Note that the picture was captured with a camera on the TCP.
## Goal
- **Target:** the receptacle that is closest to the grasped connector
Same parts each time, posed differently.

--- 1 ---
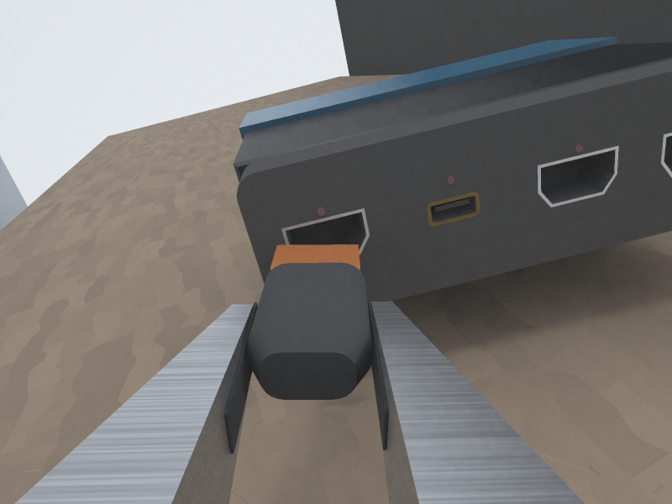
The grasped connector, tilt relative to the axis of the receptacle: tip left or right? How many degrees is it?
7.1° right

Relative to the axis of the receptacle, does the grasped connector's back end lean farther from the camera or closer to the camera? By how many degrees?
0.2° farther

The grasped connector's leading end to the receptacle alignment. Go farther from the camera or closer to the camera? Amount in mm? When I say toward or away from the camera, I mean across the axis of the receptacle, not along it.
2.2 mm closer

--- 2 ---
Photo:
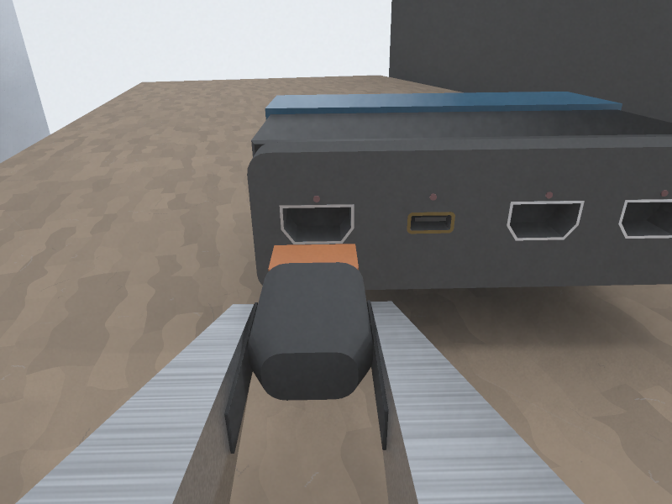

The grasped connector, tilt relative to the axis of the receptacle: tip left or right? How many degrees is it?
0.0°

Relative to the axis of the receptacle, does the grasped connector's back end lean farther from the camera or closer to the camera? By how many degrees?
0.0°

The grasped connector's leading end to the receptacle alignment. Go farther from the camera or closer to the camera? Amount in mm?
0.0 mm

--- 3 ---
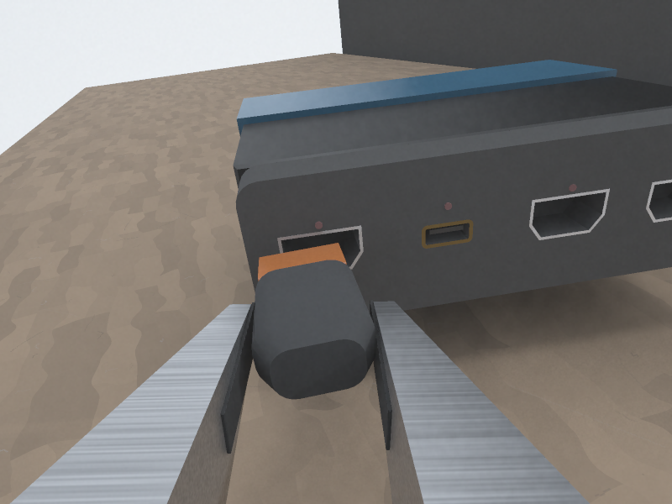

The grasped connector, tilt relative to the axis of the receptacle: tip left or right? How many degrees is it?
1.2° left

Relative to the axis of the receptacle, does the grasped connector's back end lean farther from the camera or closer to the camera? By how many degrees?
5.6° closer
